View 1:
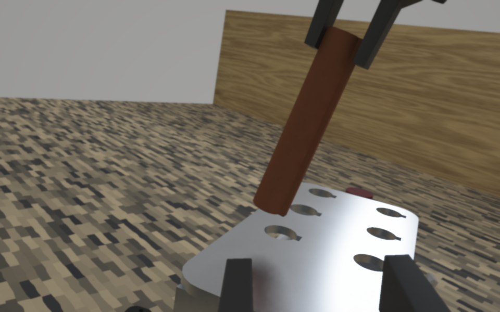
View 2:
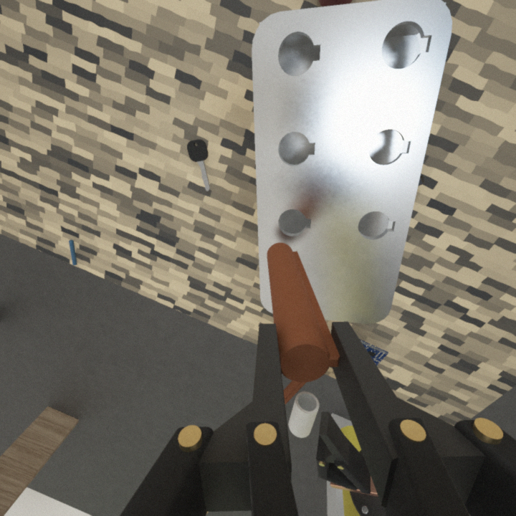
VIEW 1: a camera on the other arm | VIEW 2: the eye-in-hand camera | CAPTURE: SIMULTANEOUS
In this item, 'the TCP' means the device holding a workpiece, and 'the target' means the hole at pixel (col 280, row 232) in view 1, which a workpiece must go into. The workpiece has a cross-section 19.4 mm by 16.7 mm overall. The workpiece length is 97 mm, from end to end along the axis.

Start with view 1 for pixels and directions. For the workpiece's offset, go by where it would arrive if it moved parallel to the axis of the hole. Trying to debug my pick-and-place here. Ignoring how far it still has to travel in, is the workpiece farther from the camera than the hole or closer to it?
Closer

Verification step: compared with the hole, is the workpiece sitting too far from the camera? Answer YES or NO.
NO

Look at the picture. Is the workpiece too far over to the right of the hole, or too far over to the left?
left

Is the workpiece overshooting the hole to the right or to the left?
left

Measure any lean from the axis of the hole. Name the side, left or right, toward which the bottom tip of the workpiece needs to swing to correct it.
right
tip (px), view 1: (266, 207)
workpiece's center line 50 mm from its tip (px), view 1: (304, 121)
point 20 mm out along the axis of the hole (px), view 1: (286, 200)
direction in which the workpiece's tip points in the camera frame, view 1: [-0.37, 0.89, 0.25]
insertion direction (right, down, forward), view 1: [-0.16, 0.95, 0.25]
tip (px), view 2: (279, 254)
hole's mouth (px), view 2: (292, 223)
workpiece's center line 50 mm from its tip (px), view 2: (288, 292)
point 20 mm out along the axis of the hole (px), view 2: (289, 233)
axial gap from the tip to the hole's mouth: 18.4 mm
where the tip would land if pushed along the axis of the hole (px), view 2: (283, 243)
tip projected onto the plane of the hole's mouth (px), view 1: (261, 238)

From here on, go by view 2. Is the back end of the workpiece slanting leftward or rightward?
It slants rightward.

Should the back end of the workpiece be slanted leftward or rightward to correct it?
It should be slanted leftward.
